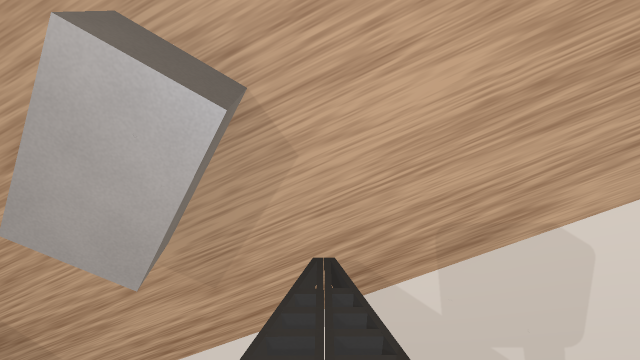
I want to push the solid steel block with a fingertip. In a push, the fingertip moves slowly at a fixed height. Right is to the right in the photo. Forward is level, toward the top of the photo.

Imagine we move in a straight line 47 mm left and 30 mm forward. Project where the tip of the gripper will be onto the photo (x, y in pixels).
(149, 179)

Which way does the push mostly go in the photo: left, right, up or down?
left

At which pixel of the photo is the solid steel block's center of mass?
(126, 159)

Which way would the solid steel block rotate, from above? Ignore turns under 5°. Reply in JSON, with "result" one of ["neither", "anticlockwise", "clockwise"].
{"result": "neither"}
